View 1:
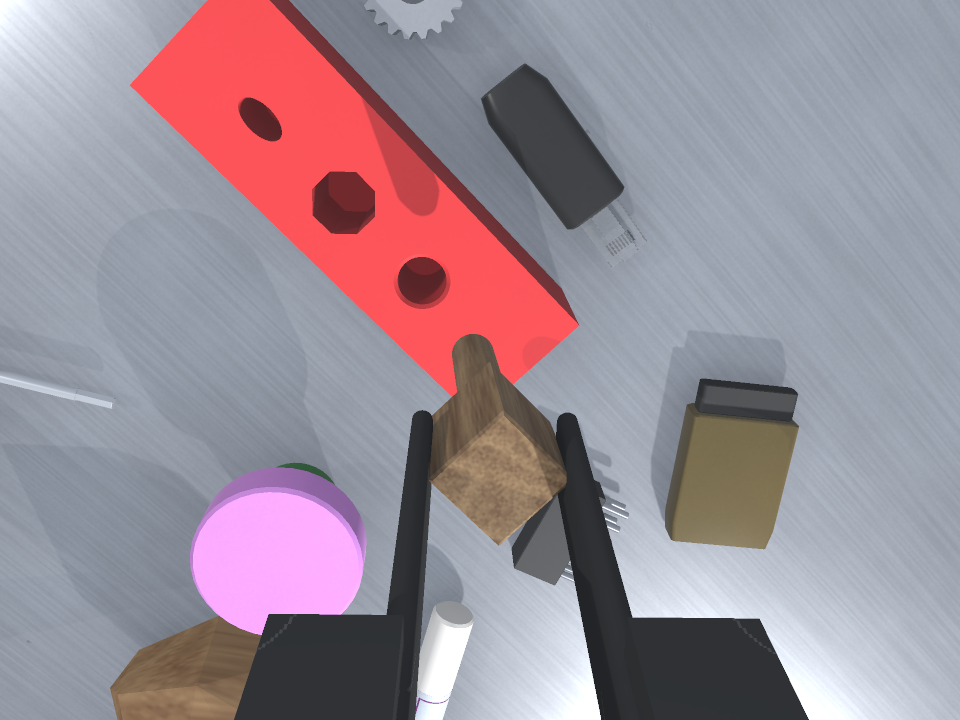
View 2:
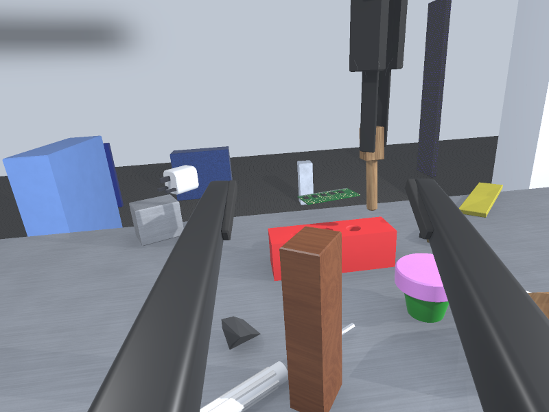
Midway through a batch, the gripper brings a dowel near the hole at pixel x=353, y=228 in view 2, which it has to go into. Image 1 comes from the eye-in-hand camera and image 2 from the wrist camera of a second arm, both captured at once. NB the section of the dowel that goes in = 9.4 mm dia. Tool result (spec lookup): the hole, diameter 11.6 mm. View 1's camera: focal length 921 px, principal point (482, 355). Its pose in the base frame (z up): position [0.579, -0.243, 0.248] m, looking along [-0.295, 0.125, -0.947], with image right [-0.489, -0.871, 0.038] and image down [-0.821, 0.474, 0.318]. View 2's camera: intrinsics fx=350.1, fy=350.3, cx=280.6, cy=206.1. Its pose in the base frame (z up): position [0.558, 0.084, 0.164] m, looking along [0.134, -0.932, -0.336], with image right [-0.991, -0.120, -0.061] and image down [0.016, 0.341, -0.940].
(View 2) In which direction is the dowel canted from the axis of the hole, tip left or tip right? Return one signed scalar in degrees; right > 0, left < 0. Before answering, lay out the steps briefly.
Tip at (372, 209)
30 mm back along its center line: (371, 176)
If it were straight, that would be at (373, 176)
The difference has a component of 1.2 px left
At about 1.2 px/mm, that's 1.2 / 1.2 = 1.0 mm
Its rear end leans asin(1.0 / 30) = 2° that way, so its tip points right
Answer: 2
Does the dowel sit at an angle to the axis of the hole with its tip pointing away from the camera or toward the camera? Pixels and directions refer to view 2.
toward
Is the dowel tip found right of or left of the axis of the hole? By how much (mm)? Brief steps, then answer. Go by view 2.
Tip at (372, 209), hole at (353, 228)
Gap along the axis ≈ 16.1 mm
Pushed straight in, it lands at (371, 226)
Its miss has a component of 18.2 px right
Scale that way ≈ 1.14 px/mm
Offset = 18.2 / 1.14 = 16.0 mm
Answer: right, 16.0 mm
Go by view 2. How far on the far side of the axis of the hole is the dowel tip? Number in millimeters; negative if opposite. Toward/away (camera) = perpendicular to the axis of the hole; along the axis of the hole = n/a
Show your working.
View 2: tip at (372, 209), hole at (353, 228)
View 1: tip at (472, 352), hole at (422, 281)
Let g be the gap along the axis, d the offset away from view 2's camera, and s the offset to the right in view 2
s ≈ 16.0 mm
In view 2 it looks 16.8 mm out along the axis: 0.92 g + 0.4 d - 0.01 s = 16.8
In view 1 it looks 12.9 mm across the axis (right is positive): 0.86 d + 0.51 s = 12.9
Solving: g = 16.0 mm, d = 5.5 mm
Answer: 5.5
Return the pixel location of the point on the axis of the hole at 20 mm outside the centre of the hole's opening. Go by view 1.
(419, 304)
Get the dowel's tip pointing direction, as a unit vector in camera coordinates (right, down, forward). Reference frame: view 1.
[-0.07, -0.27, 0.96]
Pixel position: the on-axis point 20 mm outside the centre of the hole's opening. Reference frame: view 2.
(353, 207)
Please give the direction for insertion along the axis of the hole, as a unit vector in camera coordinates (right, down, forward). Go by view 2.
[0.06, 0.94, 0.34]
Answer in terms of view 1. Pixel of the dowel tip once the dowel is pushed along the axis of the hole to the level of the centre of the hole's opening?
(470, 331)
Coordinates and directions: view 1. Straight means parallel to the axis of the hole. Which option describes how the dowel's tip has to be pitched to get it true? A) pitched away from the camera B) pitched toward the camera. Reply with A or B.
B
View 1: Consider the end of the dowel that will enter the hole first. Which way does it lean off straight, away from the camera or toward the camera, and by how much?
Away from the camera, 3°
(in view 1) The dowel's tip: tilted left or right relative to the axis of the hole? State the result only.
left
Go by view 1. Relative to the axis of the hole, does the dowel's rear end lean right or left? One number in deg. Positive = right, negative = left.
2
